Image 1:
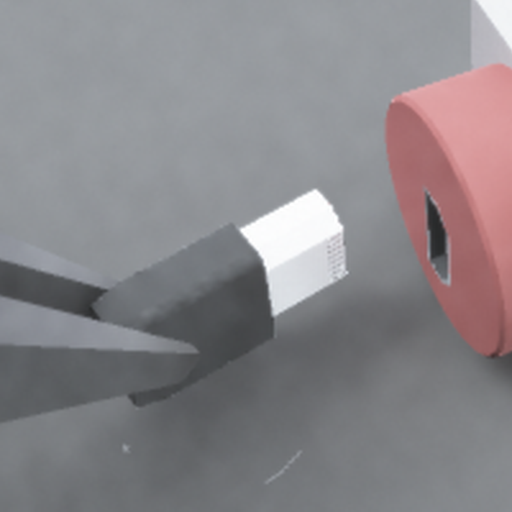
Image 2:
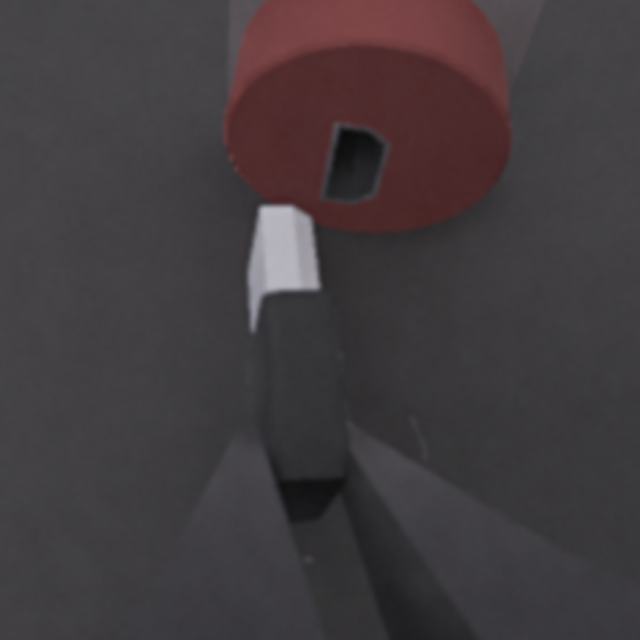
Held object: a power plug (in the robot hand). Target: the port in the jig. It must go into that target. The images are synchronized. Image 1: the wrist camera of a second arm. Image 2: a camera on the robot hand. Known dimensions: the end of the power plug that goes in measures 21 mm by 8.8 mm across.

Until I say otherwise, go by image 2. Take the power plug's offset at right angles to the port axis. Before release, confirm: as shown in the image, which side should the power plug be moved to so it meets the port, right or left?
Right

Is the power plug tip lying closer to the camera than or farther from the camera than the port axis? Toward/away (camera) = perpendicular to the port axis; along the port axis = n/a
Farther

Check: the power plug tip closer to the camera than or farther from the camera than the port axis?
Farther

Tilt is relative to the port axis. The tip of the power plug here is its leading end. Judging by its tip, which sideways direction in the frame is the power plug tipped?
Left

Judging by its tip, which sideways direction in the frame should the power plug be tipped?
Right

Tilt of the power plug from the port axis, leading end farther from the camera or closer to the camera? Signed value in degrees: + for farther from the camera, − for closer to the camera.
0

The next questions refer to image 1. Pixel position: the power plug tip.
(332, 237)

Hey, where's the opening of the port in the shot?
(437, 242)

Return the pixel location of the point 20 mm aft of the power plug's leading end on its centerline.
(244, 286)

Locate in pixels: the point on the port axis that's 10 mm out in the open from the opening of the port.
(390, 259)

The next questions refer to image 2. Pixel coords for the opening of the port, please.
(354, 167)

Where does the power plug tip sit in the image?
(279, 241)

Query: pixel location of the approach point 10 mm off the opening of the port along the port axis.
(351, 209)

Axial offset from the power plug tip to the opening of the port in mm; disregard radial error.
17 mm

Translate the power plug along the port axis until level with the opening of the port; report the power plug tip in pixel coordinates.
(290, 166)

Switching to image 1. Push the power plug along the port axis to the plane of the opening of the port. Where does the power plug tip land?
(413, 208)

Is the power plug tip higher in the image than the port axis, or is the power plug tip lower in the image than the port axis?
Higher
